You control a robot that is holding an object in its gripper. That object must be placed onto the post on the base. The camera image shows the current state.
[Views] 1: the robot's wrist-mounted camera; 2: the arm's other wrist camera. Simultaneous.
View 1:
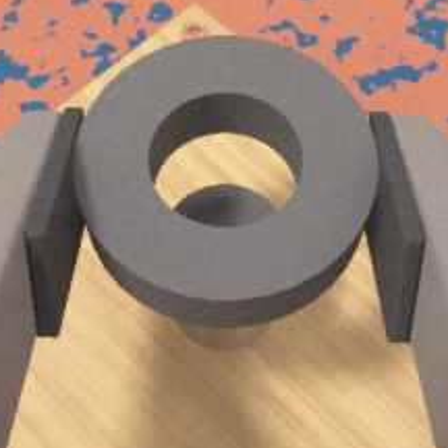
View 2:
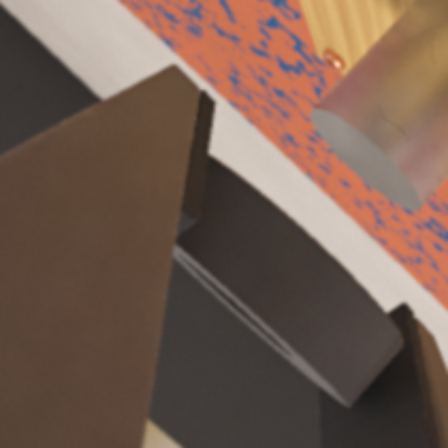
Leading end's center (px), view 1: (225, 194)
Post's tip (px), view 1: (225, 239)
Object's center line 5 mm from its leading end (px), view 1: (225, 172)
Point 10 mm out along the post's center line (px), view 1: (225, 201)
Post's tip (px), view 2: (364, 160)
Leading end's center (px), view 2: (289, 244)
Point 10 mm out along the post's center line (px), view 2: (300, 231)
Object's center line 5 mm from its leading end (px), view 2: (256, 280)
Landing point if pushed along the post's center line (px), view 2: (365, 160)
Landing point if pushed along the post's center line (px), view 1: (224, 239)
